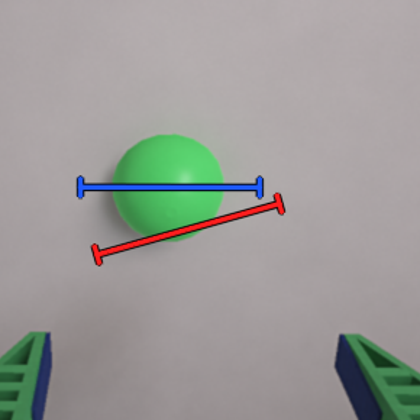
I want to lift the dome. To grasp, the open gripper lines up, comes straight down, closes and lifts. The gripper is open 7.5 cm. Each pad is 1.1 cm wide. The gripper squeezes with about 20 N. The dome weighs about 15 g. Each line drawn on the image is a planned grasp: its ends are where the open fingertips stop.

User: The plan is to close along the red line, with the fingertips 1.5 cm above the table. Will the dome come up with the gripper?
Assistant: No.
